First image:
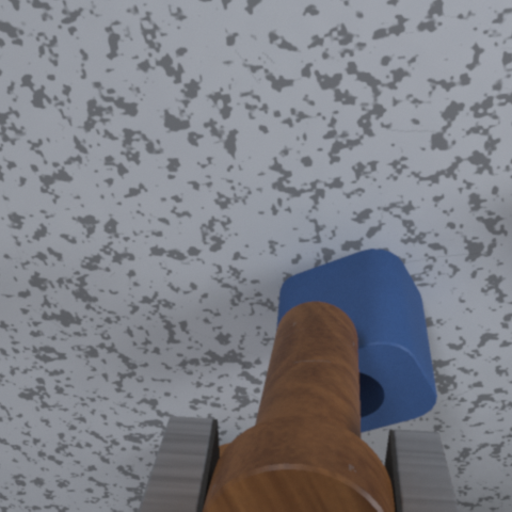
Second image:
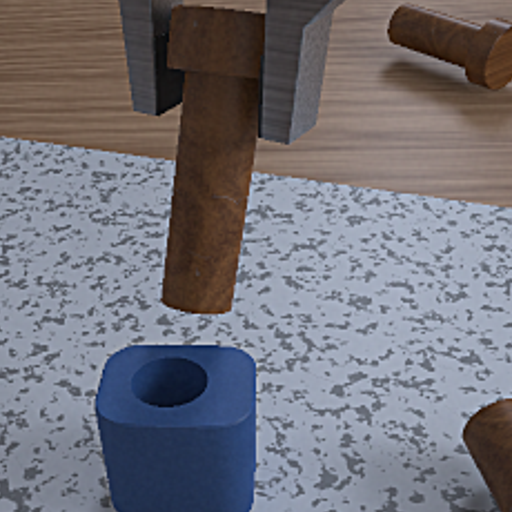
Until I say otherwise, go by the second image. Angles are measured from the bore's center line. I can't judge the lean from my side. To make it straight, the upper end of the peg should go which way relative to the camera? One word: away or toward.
toward
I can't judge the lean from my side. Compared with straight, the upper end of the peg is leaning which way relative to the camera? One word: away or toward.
away
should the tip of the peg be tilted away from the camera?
yes
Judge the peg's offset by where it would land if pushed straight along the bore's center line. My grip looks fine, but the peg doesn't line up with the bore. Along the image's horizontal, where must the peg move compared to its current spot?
To the left of it.
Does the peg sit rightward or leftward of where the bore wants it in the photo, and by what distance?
Rightward, 8 mm
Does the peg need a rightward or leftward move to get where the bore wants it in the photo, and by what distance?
Leftward, 8 mm
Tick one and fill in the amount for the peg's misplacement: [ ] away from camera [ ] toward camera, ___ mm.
Away from camera, 26 mm
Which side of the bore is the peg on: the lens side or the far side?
the far side
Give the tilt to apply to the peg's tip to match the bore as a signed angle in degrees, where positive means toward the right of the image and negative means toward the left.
+11°
